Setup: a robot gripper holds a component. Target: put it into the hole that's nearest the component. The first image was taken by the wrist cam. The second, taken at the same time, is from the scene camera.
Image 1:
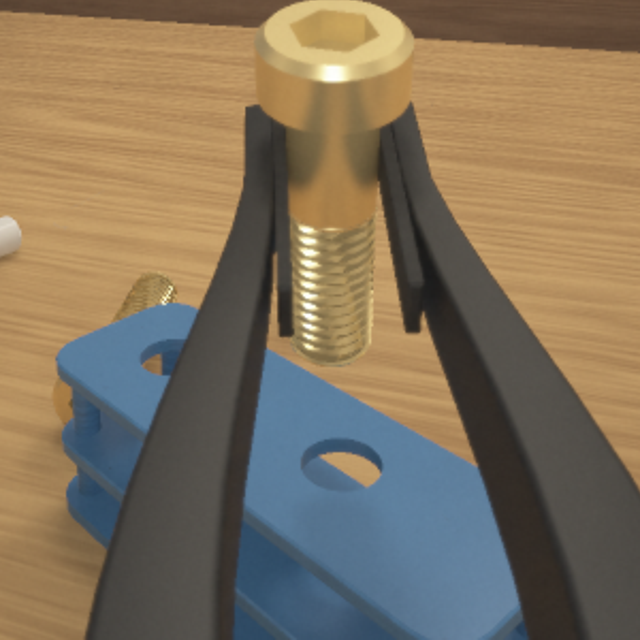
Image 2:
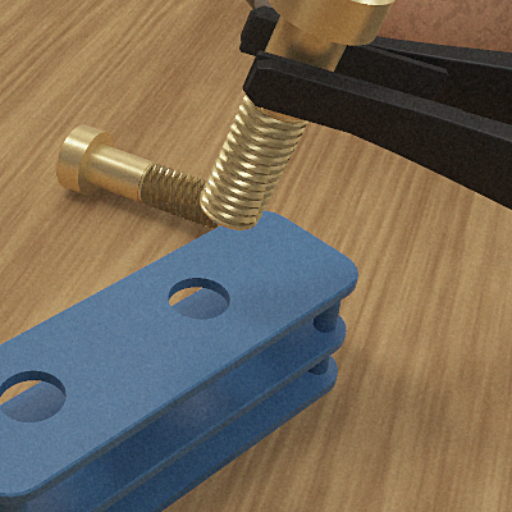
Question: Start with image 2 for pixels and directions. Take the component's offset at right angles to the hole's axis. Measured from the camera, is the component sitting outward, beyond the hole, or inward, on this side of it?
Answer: Inward

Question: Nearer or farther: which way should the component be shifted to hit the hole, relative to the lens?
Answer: Farther

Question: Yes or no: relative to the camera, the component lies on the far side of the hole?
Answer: No

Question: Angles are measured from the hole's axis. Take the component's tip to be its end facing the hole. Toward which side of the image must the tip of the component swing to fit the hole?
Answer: Right

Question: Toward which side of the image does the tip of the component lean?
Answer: Left

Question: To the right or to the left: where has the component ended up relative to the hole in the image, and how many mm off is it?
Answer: To the right, 4.1 mm

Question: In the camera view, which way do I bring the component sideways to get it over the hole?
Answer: To the left

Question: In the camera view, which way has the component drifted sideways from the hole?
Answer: To the right
